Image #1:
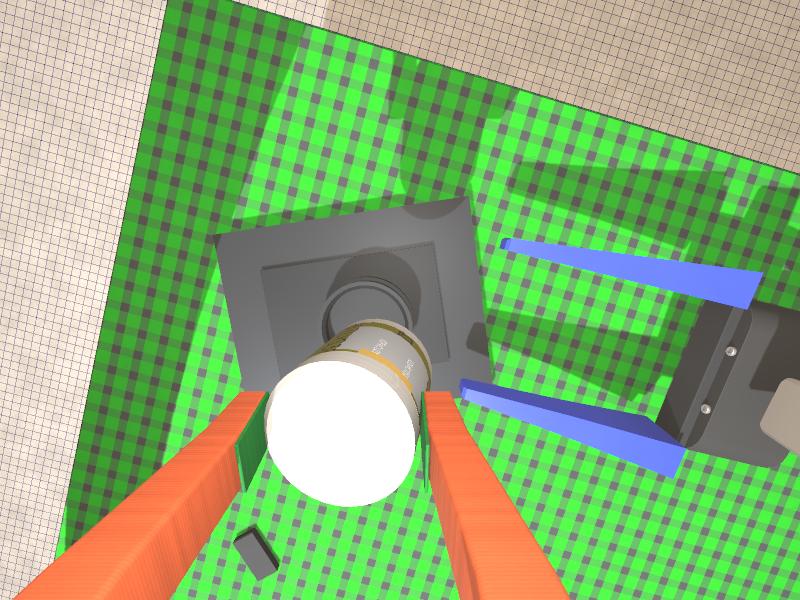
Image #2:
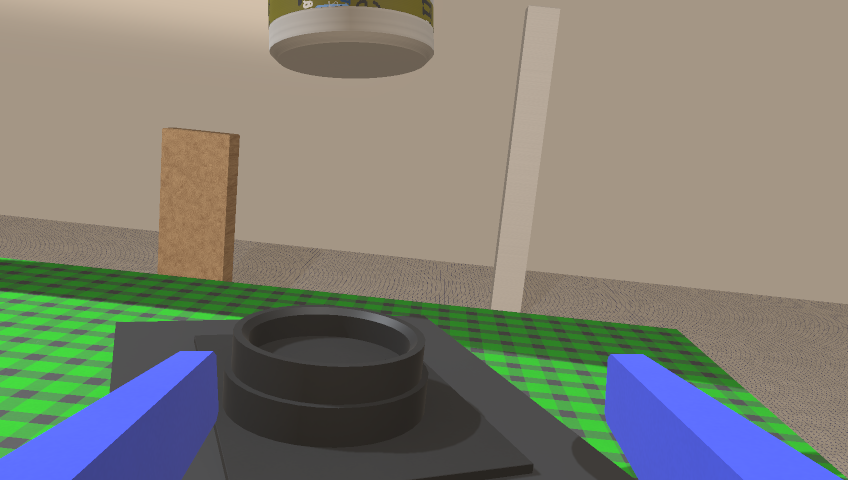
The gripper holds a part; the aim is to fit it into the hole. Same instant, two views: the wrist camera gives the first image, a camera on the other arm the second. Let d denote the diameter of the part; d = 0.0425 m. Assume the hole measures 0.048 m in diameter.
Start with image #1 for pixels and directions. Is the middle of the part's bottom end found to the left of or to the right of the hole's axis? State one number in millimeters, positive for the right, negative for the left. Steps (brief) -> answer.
Leading end at [378, 370], hole at [365, 328]
Gap along the axis ≈ 77.7 mm
Pushed straight in, it lands at [386, 331]
Its miss has a component of 20.9 px to the right
Scale that way ≈ 1.68 px/mm
Offset = 20.9 / 1.68 = 12.4 mm
So: 12.4
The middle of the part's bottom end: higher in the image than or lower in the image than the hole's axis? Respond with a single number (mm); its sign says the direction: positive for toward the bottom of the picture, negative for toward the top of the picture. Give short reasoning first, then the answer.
Leading end at [378, 370], hole at [365, 328]
Gap along the axis ≈ 77.7 mm
Pushed straight in, it lands at [386, 331]
Its miss has a component of 3.0 px toward the bottom of the picture
Scale that way ≈ 1.65 px/mm
Offset = 3.0 / 1.65 = 1.8 mm
So: 1.8
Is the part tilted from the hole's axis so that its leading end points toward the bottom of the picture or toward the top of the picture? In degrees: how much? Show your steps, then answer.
Leading end at [378, 370]
50 mm back along its center line: [335, 438]
If it were straight, that would be at [368, 426]
The difference has a component of 13.8 px toward the bottom of the picture
At about 3.63 px/mm, that's 13.8 / 3.63 = 3.8 mm
Its tail end leans asin(3.8 / 50) = 4° that way, so its leading end points toward the top of the picture
So: 4° up
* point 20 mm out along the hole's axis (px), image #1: [361, 335]
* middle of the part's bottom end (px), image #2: [352, 62]
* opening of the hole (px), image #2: [331, 331]
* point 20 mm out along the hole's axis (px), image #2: [336, 266]
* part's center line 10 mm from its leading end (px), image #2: [352, 23]
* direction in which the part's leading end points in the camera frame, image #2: [0.02, 1.00, 0.03]
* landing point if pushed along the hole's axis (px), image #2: [330, 345]
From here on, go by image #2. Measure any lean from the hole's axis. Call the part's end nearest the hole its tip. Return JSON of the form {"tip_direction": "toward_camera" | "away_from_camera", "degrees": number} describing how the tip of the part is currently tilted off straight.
{"tip_direction": "toward_camera", "degrees": 9}
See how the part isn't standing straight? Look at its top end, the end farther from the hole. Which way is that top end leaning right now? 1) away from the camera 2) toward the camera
1
